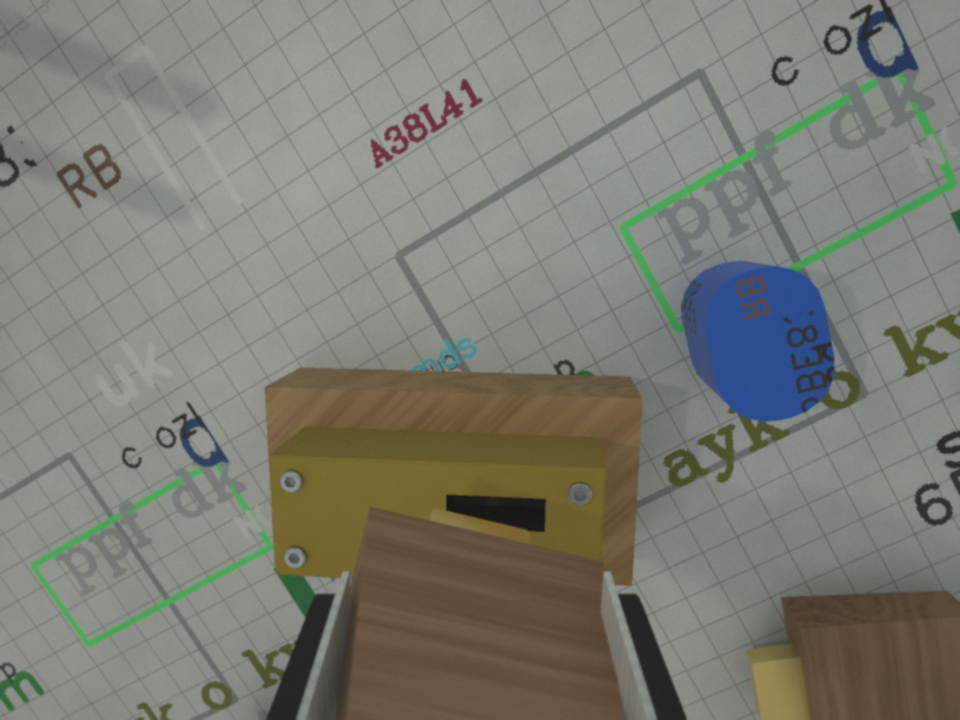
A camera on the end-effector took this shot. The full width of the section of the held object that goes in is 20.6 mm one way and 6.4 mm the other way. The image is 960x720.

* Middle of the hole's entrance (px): (495, 513)
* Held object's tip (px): (477, 531)
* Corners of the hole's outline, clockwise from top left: (446, 494), (545, 498), (544, 532), (446, 527)
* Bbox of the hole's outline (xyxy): [446, 494, 545, 532]
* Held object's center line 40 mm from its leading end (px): (477, 677)
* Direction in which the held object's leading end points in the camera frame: [0.00, -0.31, 0.95]
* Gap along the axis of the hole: 10 mm
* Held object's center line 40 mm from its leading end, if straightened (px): (449, 649)
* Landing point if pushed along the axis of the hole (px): (481, 511)
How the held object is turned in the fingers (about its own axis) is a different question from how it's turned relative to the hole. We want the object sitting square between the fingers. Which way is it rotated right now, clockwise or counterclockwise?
Right now it's rotated clockwise, by 15°.
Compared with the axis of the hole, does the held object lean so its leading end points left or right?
Left
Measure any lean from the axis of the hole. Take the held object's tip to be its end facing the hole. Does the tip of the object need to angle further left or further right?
Further right
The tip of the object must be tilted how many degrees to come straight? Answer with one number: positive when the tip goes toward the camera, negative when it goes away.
-6°
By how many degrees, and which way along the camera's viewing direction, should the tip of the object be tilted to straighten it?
6° away from the camera
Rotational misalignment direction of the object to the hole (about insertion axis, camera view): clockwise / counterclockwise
clockwise
